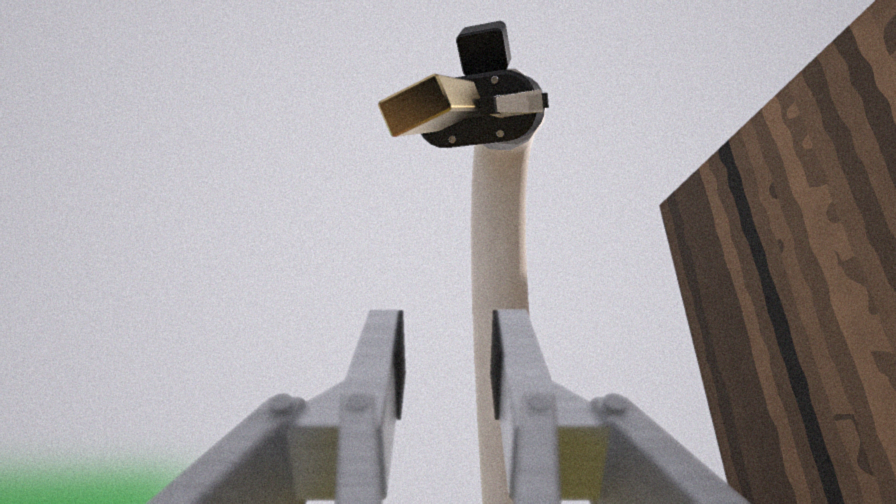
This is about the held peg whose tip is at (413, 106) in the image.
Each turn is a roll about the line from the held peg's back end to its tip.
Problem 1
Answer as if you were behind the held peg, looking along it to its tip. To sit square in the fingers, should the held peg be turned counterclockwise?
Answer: yes
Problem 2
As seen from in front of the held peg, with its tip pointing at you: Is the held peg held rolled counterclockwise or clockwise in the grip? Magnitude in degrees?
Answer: counterclockwise, 16.9°
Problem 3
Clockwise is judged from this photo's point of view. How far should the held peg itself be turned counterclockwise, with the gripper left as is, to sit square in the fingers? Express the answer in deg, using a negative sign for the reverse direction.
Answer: -16.9
